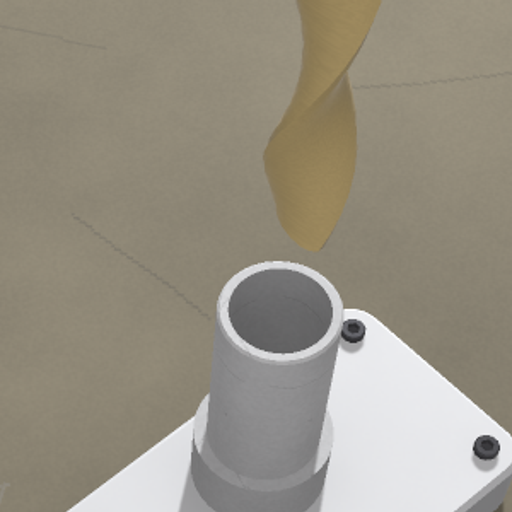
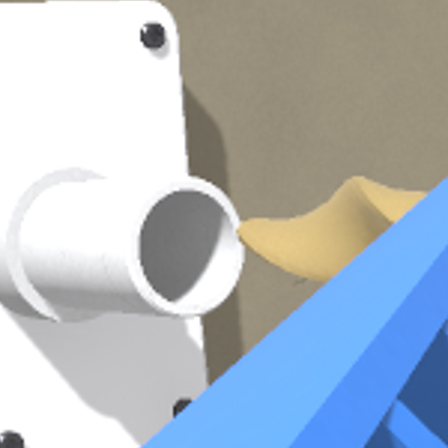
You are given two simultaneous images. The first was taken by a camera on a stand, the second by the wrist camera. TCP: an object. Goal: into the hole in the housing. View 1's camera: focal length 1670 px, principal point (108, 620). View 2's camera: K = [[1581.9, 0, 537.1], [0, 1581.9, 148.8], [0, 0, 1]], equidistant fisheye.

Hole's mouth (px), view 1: (280, 310)
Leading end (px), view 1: (300, 221)
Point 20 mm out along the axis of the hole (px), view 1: (294, 213)
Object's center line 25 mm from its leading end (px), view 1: (324, 55)
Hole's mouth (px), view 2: (188, 247)
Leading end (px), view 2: (279, 243)
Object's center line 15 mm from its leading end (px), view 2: (349, 231)
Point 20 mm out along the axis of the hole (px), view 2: (282, 249)
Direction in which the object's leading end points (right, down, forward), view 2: [-0.63, 0.13, 0.77]
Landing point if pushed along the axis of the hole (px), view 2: (192, 242)
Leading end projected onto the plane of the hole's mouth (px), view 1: (287, 311)
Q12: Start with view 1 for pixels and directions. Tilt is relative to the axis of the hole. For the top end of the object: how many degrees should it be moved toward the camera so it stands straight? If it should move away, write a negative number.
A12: +7°
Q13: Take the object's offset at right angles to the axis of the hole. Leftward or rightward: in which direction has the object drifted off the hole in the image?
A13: Rightward
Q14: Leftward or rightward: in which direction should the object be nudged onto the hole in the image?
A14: Leftward
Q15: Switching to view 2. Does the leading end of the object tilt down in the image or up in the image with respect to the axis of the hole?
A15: Down
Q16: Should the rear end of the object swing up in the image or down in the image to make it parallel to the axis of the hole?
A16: Down
